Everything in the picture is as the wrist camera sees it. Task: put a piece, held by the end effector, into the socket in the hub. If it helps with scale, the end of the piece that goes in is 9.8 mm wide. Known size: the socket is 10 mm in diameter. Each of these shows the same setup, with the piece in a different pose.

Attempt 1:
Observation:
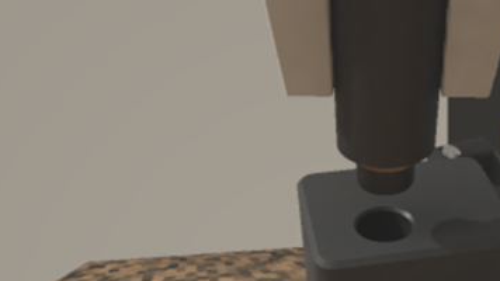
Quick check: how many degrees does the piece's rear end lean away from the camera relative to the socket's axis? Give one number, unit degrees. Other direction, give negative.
0

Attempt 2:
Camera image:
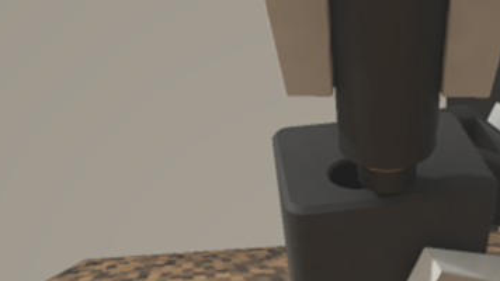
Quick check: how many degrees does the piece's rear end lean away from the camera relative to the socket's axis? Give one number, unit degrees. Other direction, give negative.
-4

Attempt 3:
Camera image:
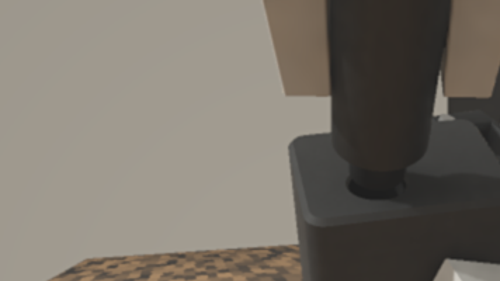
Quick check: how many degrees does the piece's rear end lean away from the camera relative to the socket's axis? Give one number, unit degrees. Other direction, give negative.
-9

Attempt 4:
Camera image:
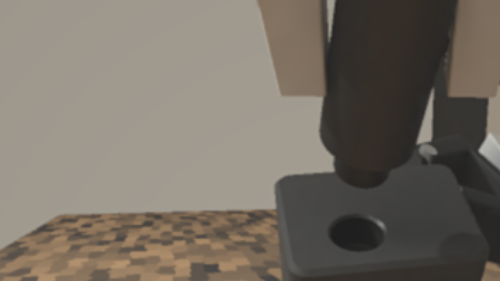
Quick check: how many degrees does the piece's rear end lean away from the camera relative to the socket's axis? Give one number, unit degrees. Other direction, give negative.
-8

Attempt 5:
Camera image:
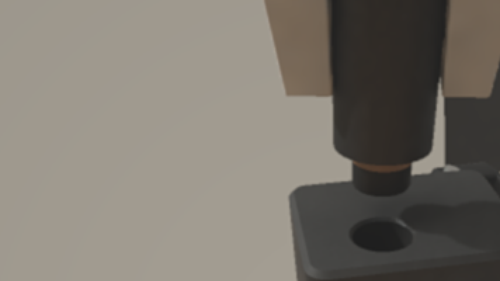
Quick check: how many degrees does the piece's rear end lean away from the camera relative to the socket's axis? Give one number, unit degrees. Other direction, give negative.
1

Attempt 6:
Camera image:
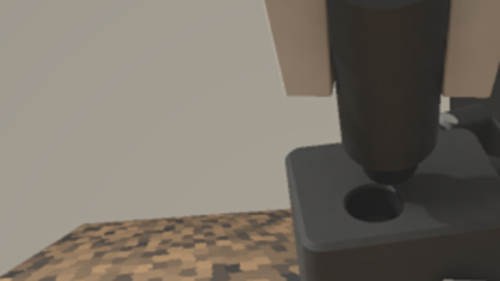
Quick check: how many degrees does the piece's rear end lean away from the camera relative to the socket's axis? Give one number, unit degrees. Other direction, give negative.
-13

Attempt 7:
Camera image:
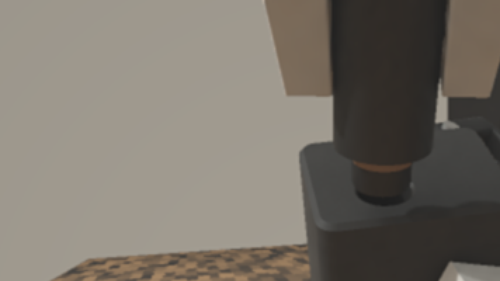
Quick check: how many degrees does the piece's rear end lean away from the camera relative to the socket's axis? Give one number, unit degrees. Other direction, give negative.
6
